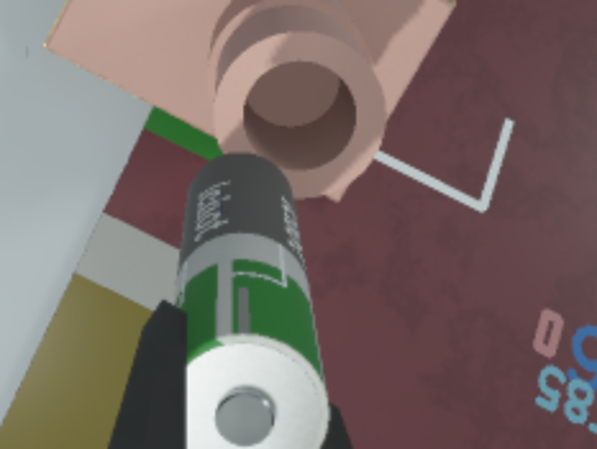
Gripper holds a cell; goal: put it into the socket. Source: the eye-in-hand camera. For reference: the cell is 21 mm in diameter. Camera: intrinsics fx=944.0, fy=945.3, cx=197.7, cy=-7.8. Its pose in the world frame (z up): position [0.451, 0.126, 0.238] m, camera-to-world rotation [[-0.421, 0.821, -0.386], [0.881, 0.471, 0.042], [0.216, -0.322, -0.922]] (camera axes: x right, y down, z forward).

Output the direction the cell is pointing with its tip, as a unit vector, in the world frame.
[-0.52, 0.00, -0.85]

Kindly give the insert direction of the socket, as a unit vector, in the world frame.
[-0.52, 0.00, -0.85]

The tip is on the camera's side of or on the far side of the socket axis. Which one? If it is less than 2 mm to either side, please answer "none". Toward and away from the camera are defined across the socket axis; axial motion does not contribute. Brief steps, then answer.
Tip at (240, 202), socket at (299, 116)
Gap along the axis ≈ 0.2 mm
Pushed straight in, it lands at (240, 202)
Its miss has a component of 79.4 px away from the camera
Scale that way ≈ 4.93 px/mm
Offset = 79.4 / 4.93 = 16.1 mm
Answer: Far side

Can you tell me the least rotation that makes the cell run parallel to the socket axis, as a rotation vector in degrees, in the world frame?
[0, 0, 0]

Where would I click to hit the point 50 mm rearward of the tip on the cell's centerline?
(242, 332)

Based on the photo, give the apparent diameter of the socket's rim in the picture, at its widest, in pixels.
113 px

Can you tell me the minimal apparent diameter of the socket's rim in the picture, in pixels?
109 px

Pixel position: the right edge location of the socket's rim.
(356, 110)

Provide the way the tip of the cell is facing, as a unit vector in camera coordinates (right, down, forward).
[0.04, -0.15, 0.99]
